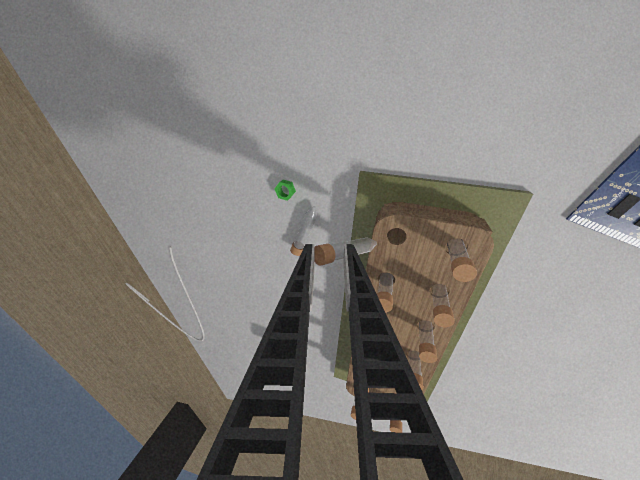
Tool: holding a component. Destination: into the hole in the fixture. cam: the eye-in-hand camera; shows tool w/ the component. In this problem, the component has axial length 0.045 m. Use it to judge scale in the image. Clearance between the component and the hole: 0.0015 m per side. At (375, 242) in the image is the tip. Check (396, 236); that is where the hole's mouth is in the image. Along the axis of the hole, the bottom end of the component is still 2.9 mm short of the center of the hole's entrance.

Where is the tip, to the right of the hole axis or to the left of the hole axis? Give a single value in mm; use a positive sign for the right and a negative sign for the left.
-11.6

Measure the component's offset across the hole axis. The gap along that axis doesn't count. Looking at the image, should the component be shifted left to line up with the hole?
No

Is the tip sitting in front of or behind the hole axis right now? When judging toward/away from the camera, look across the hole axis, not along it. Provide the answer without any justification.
Behind

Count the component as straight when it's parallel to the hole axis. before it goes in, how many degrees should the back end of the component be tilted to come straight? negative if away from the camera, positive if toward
-13°

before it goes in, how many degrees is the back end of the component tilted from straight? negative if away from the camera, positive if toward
+13°

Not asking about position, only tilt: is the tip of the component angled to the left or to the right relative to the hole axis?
Right

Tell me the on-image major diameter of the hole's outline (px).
20 px

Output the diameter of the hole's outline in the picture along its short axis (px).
17 px

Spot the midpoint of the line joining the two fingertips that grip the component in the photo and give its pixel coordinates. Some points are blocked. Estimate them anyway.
(329, 252)

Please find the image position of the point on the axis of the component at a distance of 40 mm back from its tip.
(326, 253)

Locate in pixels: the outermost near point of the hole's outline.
(398, 228)

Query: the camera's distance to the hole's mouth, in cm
15.7 cm

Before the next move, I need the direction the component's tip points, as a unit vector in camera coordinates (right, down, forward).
[0.78, -0.14, 0.61]

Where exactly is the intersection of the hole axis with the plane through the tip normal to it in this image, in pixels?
(396, 238)

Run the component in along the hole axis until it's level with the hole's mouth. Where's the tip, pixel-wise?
(376, 240)
